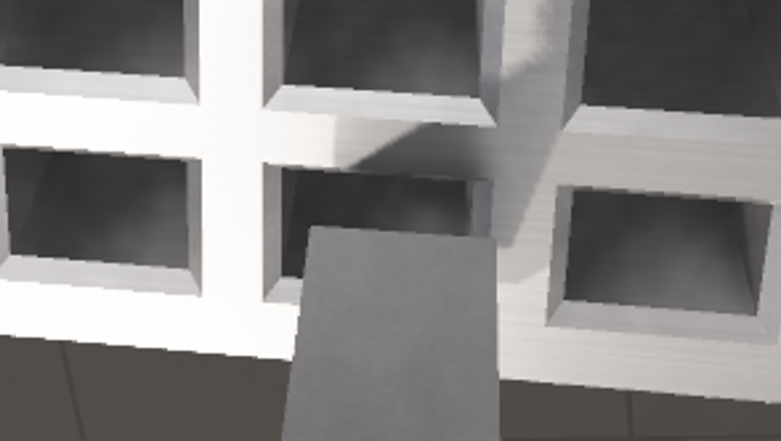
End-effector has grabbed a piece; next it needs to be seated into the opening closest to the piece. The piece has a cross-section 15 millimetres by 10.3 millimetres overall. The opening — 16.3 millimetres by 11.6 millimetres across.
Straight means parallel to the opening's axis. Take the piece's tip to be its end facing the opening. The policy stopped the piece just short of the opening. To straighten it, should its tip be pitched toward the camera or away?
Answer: Its tip should be pitched away from the camera.
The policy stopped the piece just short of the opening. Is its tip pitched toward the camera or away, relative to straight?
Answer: Its tip is pitched toward the camera.
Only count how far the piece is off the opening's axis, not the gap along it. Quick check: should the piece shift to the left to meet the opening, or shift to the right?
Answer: It should shift to the left.
